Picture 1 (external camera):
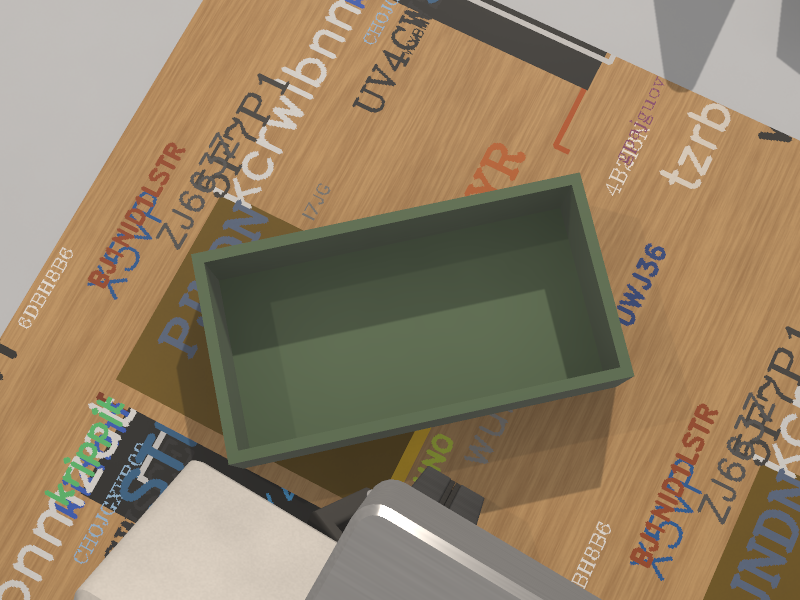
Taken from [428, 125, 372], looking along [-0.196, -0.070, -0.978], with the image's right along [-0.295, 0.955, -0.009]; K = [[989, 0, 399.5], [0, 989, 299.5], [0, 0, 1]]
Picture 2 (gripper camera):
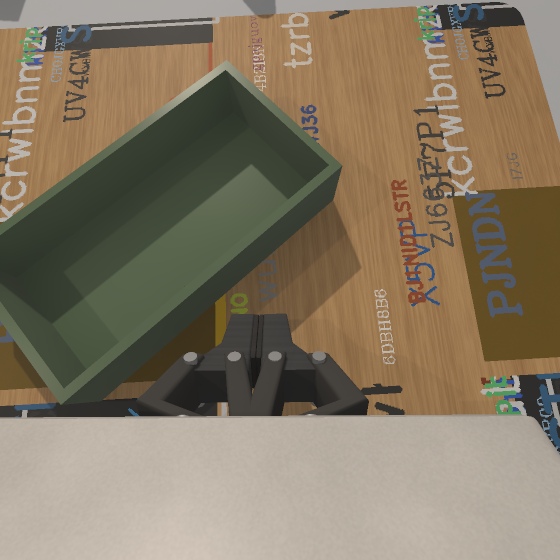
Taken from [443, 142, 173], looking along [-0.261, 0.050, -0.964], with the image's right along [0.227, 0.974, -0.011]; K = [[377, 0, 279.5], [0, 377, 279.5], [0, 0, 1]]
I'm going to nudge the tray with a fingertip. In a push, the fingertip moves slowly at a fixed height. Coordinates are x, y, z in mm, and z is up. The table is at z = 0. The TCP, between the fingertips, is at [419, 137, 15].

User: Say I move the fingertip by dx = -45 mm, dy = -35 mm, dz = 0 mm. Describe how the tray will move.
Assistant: It slides, and turns clockwise by about 20° (seen from above).

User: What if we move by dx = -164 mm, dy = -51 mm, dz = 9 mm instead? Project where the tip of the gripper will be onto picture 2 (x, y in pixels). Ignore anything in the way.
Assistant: [90, 32]

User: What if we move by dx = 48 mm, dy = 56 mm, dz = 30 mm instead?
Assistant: [458, 425]

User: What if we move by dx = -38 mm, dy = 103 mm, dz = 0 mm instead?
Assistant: [461, 197]

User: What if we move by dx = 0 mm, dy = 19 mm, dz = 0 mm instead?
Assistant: [305, 318]

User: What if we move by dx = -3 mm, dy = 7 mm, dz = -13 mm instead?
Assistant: [276, 323]

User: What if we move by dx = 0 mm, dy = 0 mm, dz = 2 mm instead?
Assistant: [259, 328]

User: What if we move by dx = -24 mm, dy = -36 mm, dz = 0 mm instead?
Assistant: [165, 293]
